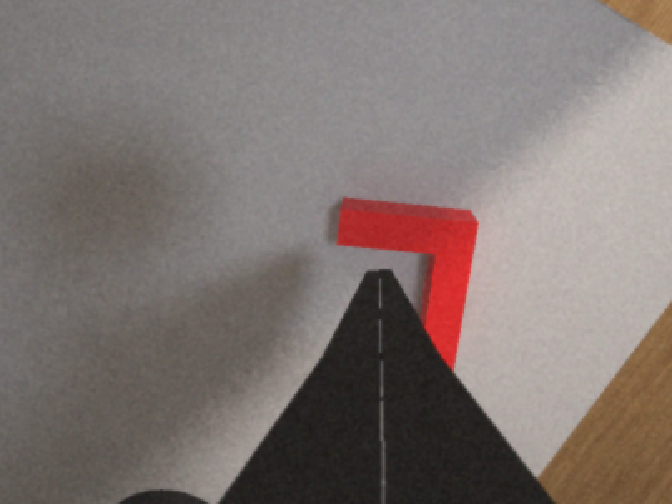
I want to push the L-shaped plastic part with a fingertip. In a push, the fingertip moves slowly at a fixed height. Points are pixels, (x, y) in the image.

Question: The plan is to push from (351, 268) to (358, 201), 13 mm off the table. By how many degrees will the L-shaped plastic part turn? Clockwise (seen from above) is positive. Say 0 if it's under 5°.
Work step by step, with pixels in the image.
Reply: In the image, it goes mostly up.
The center of mass is at (424, 266).
The push's line passes left of the center of mass.
Pushing up, left of the center of mass, turns it clockwise.
Answer: 29
